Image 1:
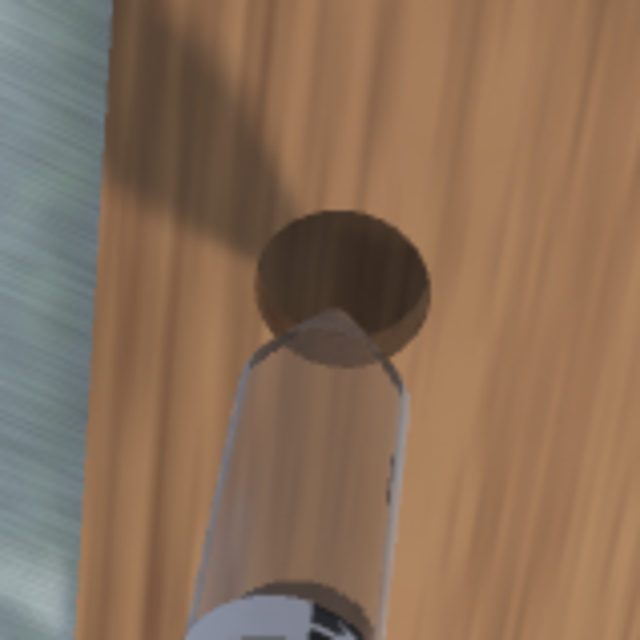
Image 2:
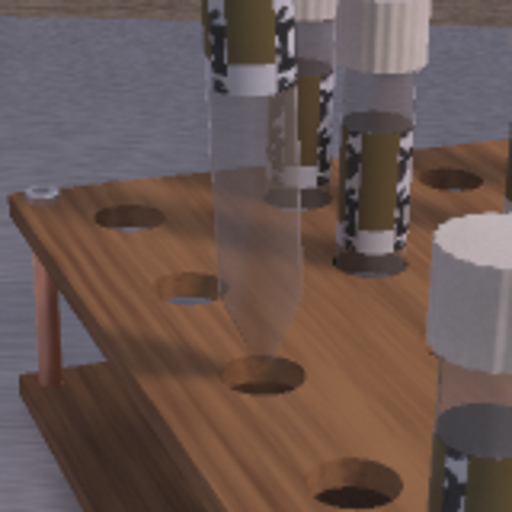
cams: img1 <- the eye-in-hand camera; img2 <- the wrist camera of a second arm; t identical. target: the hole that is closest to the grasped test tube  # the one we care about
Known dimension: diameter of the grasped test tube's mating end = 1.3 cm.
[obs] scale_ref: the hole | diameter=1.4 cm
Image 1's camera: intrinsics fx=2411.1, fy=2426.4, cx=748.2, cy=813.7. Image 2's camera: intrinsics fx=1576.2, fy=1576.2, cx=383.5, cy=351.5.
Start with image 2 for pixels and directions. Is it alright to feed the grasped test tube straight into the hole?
No. Tilt the grasped test tube's rear end 3 degrees right and 2 degrees away from the camera, pivoting on its tip. Shift the grasped test tube 1.4 mm away from the camera. Then push it straight in.
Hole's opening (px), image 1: (343, 290)
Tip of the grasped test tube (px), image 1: (335, 328)
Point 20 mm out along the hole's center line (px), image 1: (340, 423)
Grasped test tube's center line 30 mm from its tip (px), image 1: (301, 543)
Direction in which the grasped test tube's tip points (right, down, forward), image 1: [-0.05, -0.65, 0.76]
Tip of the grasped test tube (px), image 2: (263, 358)
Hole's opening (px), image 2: (262, 374)
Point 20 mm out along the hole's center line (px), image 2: (264, 259)
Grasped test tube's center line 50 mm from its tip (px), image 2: (250, 50)
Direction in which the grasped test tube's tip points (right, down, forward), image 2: [0.00, 0.88, 0.48]
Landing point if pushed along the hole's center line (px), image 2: (263, 378)
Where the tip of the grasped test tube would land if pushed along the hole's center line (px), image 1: (336, 305)

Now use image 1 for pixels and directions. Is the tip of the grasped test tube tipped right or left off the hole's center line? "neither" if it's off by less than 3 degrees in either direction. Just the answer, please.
Right

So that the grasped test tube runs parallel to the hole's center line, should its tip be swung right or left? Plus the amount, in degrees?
Left, 4 degrees
